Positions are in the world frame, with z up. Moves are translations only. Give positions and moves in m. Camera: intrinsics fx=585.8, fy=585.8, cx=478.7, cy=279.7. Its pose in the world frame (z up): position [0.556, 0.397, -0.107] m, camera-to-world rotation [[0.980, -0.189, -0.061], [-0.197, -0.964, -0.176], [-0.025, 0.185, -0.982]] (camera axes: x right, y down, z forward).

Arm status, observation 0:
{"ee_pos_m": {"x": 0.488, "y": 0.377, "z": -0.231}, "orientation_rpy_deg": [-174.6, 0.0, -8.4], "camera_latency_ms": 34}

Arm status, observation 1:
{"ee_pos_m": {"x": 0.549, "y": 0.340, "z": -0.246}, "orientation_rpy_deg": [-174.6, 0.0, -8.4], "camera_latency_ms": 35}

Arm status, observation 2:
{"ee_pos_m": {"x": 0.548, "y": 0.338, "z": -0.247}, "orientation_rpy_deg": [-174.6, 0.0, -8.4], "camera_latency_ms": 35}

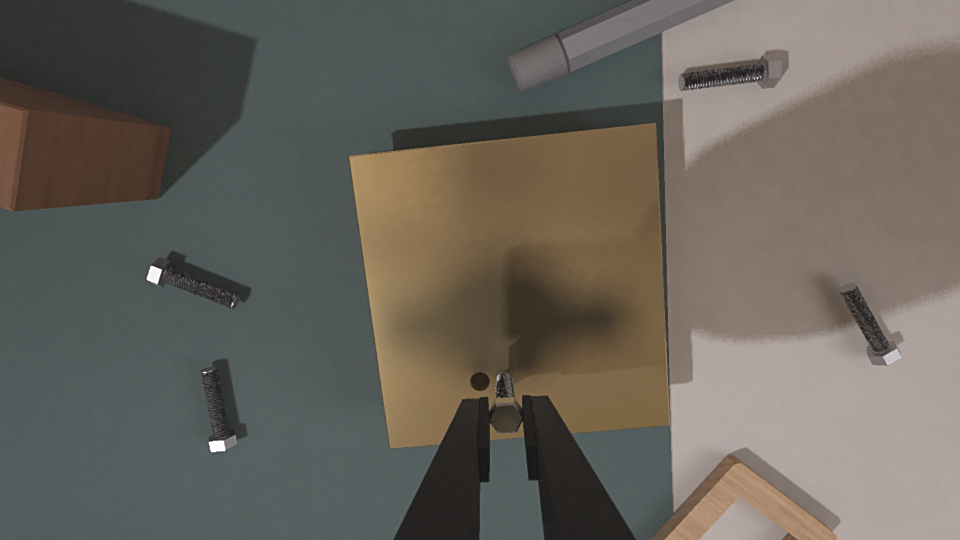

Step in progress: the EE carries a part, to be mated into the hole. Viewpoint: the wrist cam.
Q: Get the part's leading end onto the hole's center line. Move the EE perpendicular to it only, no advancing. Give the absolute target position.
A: {"x": 0.541, "y": 0.339, "z": -0.247}
